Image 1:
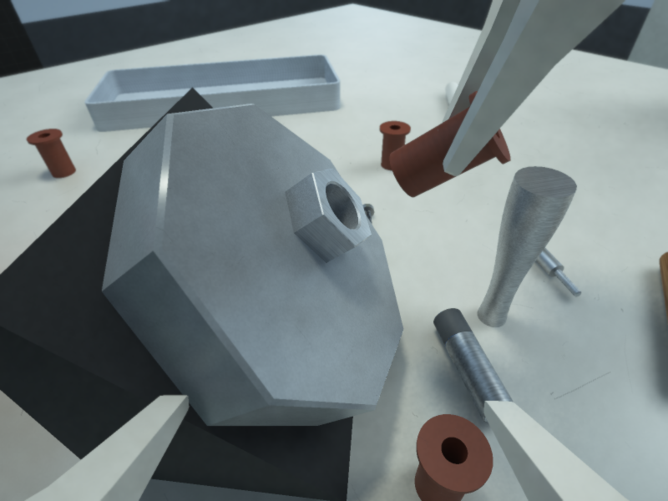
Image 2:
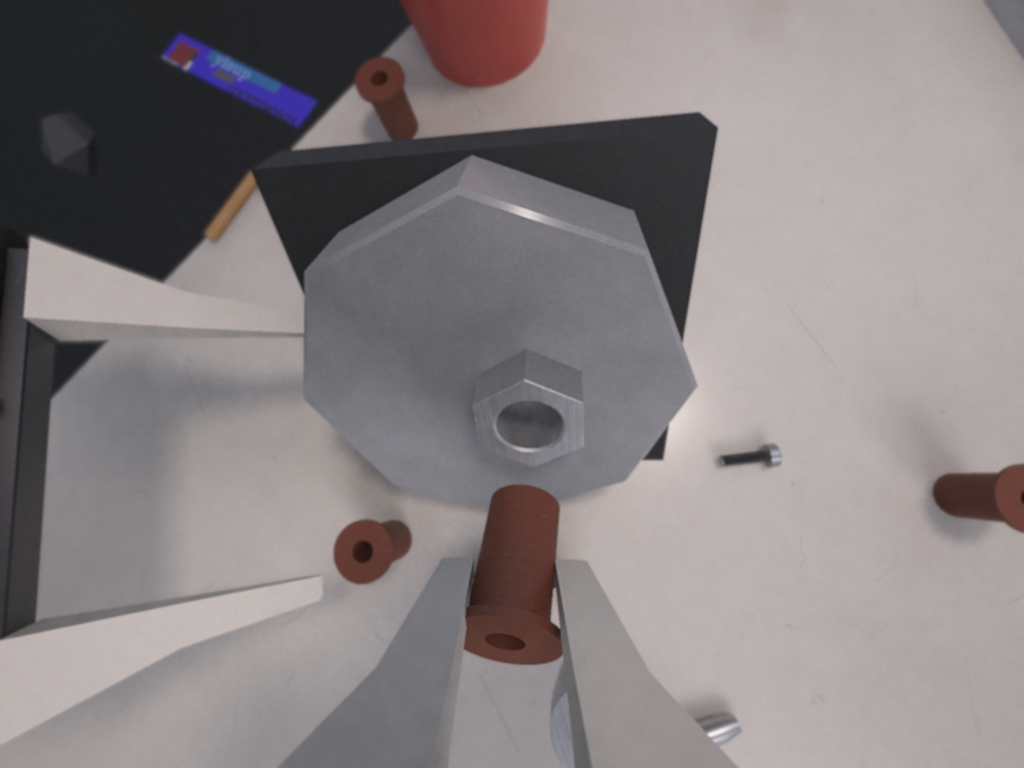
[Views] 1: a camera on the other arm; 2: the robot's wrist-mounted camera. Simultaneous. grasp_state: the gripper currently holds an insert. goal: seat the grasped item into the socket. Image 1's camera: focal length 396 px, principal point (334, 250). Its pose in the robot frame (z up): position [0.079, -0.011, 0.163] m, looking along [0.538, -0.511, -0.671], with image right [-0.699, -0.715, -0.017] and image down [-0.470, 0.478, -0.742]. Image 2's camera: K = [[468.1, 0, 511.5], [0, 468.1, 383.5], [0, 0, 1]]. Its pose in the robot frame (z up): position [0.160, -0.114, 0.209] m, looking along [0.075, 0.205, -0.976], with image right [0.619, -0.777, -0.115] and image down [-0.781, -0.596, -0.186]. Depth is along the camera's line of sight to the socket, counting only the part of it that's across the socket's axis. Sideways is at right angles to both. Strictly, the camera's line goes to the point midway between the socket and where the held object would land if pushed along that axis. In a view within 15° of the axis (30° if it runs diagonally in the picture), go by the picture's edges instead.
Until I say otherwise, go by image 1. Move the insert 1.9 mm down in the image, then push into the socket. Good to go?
No. That move goes the wrong way. Swing the insert's back end 3° up in the image and 4° away from the camera, pivoting on its leading end. Shift the insert 1.9 mm up in the image. Then slide it straight in.
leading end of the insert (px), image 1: (403, 174)
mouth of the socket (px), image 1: (344, 205)
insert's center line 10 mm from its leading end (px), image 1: (429, 160)
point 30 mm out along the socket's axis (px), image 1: (412, 162)
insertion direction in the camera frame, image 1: [-0.76, 0.42, 0.50]
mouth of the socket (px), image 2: (529, 427)
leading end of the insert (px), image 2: (525, 505)
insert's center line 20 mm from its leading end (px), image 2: (513, 584)
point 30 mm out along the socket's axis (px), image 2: (524, 517)
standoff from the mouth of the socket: 25.2 mm
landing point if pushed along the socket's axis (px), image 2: (528, 432)
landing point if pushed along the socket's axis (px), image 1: (347, 209)
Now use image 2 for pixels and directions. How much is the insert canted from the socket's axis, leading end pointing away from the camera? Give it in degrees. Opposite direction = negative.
-1
